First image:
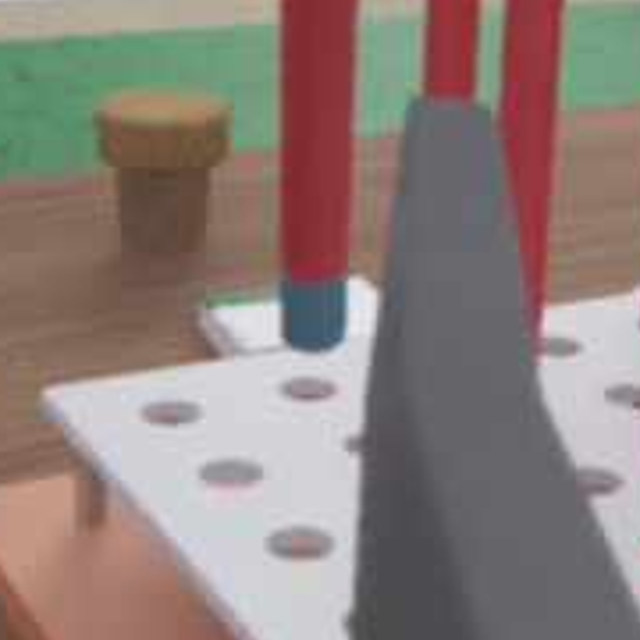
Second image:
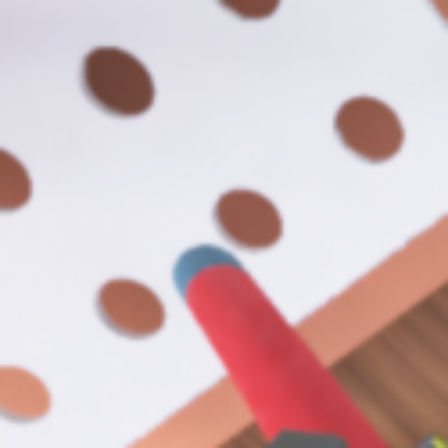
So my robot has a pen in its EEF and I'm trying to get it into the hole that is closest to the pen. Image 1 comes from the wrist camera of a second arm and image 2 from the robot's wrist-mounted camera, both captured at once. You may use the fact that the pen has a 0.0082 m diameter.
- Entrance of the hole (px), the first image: (300, 543)
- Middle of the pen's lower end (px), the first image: (313, 336)
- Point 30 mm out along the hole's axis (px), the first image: (304, 323)
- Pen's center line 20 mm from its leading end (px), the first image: (315, 209)
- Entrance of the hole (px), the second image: (247, 221)
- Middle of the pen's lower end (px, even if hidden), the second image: (208, 276)
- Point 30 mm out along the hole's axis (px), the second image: (194, 289)
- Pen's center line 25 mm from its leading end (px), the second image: (245, 328)
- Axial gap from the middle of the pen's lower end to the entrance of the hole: 29.0 mm
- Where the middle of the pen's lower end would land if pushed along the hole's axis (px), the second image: (258, 212)
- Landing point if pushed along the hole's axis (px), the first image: (308, 550)
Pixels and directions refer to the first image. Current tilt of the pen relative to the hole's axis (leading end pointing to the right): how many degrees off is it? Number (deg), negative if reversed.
0
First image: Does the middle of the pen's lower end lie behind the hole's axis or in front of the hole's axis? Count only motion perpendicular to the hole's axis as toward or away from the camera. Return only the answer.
In front
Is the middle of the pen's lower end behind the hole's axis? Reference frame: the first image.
No
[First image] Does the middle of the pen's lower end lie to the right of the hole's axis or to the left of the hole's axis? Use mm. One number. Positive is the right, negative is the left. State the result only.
1.0
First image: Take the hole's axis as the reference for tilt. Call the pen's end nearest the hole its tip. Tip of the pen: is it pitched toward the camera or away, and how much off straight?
Away, 22°
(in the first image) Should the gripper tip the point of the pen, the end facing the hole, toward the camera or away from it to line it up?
Toward the camera
